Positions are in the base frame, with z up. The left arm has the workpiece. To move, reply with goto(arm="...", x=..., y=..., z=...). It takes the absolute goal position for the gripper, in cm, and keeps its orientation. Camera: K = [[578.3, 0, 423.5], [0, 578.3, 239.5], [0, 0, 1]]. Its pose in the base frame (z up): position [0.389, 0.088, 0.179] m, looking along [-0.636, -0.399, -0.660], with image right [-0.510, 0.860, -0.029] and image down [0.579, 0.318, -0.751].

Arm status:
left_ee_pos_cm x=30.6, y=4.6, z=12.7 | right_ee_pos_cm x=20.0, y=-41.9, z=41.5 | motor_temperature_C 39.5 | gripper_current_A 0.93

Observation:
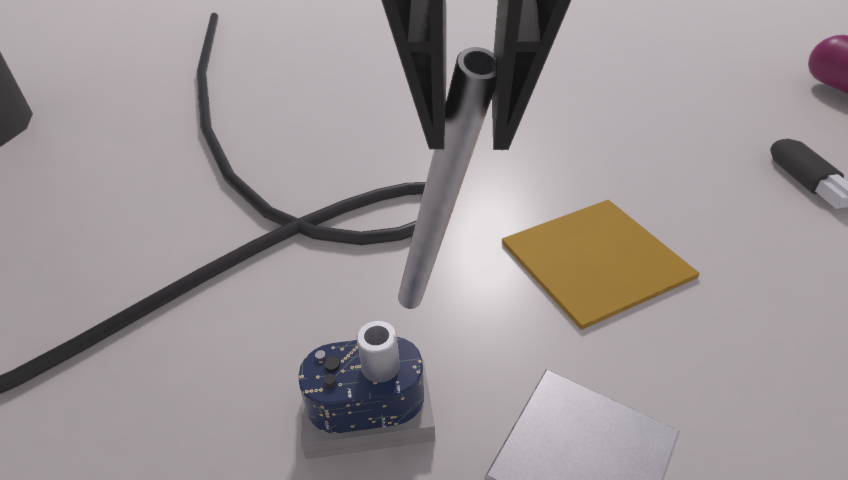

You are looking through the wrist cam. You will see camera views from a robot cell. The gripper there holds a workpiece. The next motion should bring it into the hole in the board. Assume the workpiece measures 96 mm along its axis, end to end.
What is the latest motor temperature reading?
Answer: 39.5 C
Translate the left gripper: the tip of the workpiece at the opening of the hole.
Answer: goto(arm="left", x=31.9, y=4.2, z=12.0)
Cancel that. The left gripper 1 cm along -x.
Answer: goto(arm="left", x=29.6, y=4.6, z=12.7)
